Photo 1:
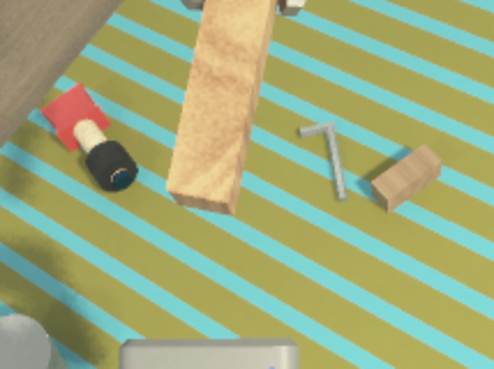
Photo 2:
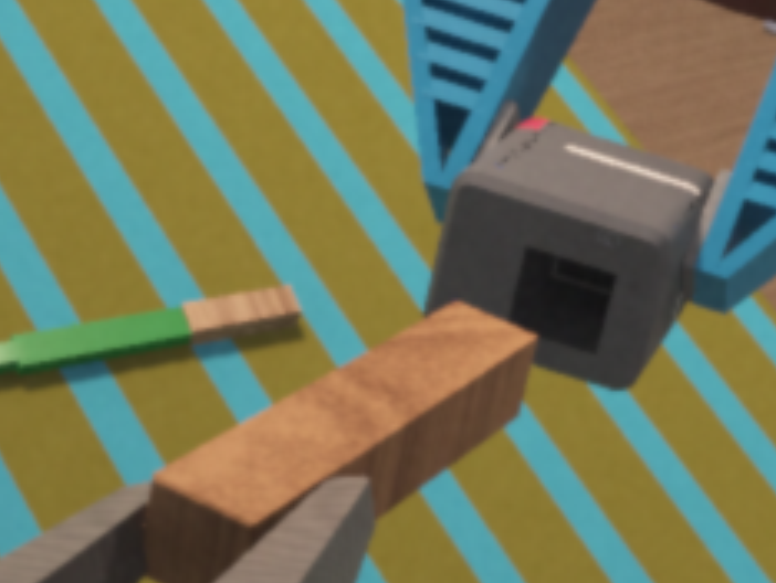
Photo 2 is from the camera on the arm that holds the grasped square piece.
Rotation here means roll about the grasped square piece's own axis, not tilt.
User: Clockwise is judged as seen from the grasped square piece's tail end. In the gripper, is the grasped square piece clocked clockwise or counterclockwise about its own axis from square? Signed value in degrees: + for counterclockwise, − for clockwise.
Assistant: -18
